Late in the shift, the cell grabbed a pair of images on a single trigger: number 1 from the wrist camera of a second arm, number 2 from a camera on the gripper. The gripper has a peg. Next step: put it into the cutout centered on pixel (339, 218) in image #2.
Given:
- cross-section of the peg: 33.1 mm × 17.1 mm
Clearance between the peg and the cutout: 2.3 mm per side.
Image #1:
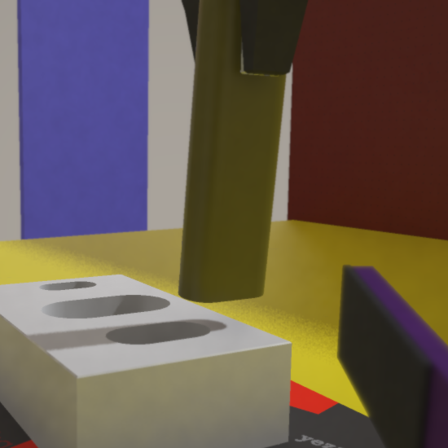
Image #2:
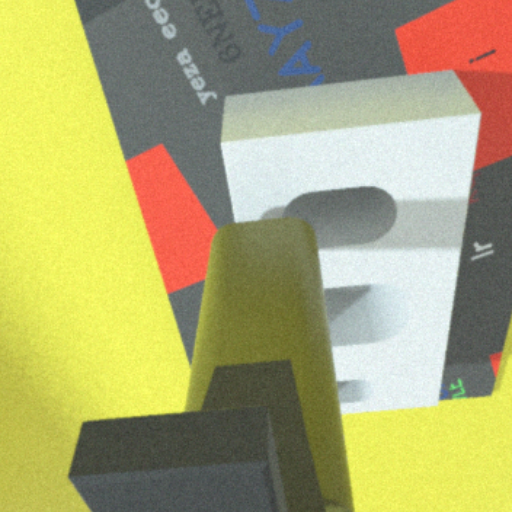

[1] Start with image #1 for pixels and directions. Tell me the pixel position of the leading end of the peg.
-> (221, 292)
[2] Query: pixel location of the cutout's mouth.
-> (159, 332)
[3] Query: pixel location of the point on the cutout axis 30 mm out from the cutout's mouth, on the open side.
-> (160, 245)
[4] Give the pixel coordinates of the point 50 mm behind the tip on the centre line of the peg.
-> (233, 152)
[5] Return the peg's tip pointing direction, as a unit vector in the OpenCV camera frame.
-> [-0.07, 0.97, 0.23]
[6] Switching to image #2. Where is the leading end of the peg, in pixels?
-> (264, 244)
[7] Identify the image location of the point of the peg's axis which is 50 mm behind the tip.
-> (262, 343)
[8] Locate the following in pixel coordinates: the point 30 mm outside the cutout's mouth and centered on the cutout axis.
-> (349, 275)
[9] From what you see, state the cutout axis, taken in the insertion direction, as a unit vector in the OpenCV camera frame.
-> [-0.03, -0.71, 0.70]
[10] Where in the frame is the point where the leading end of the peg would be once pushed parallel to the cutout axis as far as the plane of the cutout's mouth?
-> (263, 224)
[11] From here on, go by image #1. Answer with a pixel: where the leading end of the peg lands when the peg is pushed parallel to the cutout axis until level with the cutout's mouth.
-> (220, 324)
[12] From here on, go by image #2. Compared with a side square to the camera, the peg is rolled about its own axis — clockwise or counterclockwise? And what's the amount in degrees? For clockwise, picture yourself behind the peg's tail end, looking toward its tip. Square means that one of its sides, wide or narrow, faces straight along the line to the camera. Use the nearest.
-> counterclockwise, 7.6 deg
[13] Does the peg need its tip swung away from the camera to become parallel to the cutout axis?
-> no
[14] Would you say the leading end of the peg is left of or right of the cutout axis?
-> left
